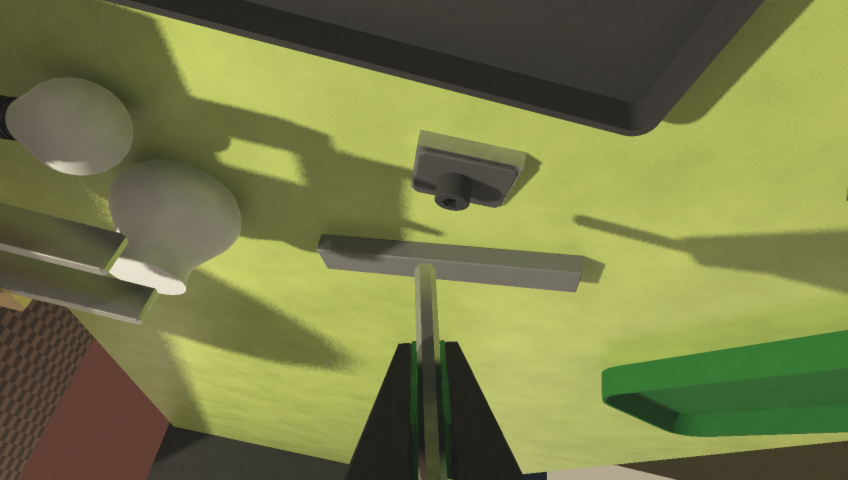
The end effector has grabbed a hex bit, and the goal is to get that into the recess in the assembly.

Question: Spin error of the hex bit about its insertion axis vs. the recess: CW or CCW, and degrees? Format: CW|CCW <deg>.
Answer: CCW 9

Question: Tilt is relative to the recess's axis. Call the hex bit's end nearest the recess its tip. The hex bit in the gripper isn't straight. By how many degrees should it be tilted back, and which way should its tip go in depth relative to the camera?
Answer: 22°, tip toward the camera

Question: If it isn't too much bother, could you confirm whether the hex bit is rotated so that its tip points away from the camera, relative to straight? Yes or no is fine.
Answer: Yes

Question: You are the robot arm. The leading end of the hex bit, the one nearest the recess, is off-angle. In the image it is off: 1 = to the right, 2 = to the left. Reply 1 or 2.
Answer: 2

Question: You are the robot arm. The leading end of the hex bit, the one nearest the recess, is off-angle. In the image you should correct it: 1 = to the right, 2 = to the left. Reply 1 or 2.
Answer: 1

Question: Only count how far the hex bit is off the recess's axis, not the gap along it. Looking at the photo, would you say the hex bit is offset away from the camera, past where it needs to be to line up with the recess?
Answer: No

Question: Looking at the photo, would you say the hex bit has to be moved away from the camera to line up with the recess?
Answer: Yes
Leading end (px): (424,268)
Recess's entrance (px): (451,203)
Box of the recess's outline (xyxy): [441, 198, 461, 207]
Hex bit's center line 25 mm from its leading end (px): (427,328)
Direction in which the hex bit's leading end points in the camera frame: [-0.03, -0.73, 0.68]
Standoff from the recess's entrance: 31.5 mm
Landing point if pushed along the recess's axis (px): (439,191)
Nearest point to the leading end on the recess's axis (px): (438,278)
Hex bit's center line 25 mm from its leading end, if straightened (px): (411,337)
